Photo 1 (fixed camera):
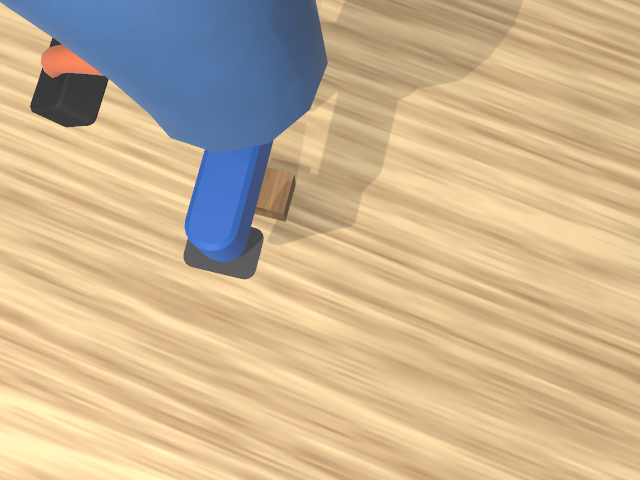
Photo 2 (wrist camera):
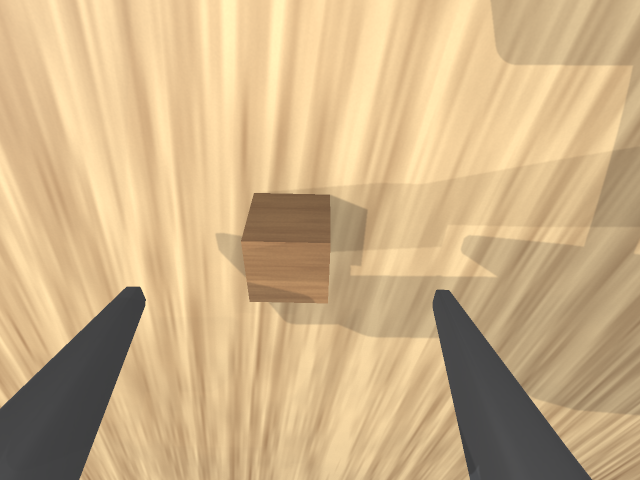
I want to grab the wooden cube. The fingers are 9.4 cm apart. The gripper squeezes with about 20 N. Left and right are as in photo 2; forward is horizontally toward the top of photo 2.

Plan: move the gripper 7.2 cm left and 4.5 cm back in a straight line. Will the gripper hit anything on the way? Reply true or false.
false
